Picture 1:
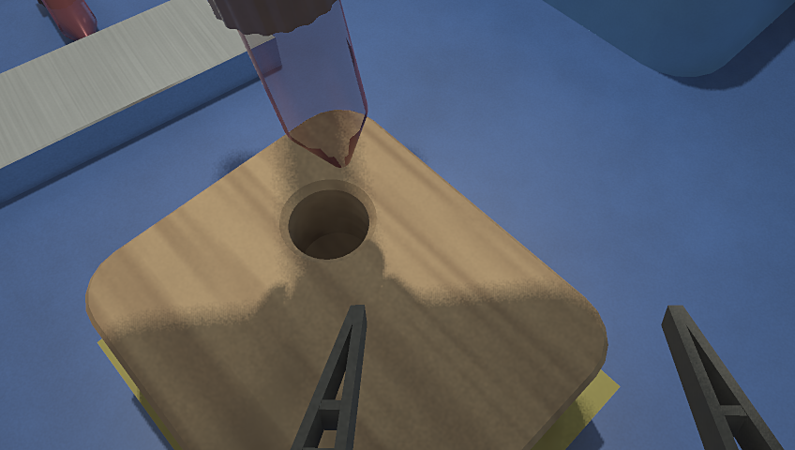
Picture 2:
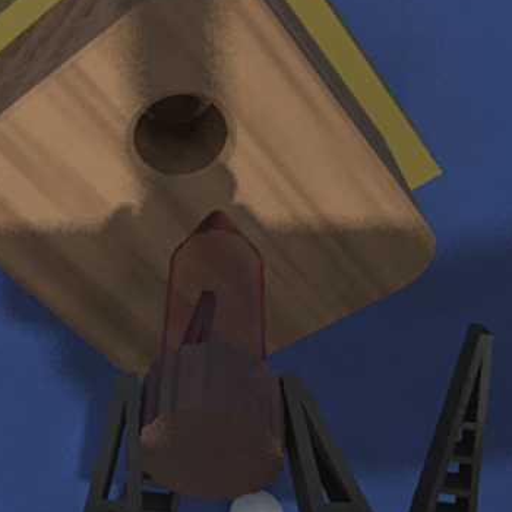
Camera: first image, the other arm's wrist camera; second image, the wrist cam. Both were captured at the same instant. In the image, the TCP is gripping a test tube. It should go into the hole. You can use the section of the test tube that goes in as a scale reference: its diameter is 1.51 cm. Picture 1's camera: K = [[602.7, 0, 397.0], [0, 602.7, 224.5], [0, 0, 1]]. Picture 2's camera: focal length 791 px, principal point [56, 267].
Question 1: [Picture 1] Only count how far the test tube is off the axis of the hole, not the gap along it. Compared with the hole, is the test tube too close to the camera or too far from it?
Too close
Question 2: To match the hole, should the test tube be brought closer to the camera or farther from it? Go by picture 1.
Farther
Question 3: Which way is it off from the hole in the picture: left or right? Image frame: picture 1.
Right
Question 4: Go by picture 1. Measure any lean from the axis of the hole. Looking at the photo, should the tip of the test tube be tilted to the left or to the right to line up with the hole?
To the left.
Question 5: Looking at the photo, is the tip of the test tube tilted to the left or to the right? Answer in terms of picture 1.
To the right.
